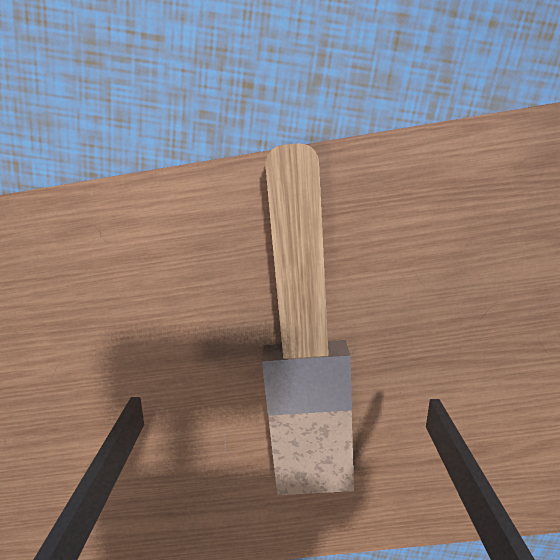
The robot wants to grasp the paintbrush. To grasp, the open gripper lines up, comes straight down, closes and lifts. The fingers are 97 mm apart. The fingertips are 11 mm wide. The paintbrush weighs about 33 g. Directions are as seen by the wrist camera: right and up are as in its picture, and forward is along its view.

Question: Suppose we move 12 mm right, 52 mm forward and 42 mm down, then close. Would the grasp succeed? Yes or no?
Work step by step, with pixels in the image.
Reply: Open fingertips: (207, 461) and (412, 463)
Their height above the table: 2 mm
Way in: clear.
The fingers overlap it by 10 mm from their tips.
Width at the pads: 35 mm
Once gripped, the pads press on it head-on.
Weight: about 33 g
Center of mass: (305, 359), 59 mm horizontally from the middle of where it's gripped
The pads can hold that.
Answer: Yes
